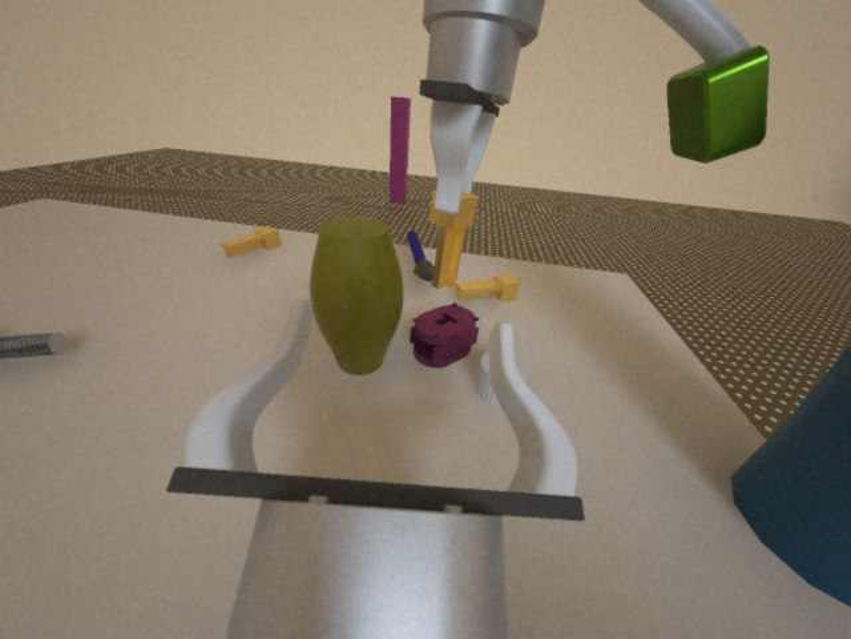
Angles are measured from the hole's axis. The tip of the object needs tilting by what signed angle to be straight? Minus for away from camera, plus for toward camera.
-4°

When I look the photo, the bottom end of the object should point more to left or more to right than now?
right

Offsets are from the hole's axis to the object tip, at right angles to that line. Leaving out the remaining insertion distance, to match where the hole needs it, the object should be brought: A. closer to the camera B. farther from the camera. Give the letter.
A

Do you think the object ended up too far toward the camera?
No

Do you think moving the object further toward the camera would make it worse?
No

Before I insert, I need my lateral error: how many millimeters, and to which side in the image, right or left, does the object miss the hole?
6 mm, left

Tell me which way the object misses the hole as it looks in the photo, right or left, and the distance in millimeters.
Left, 6 millimeters
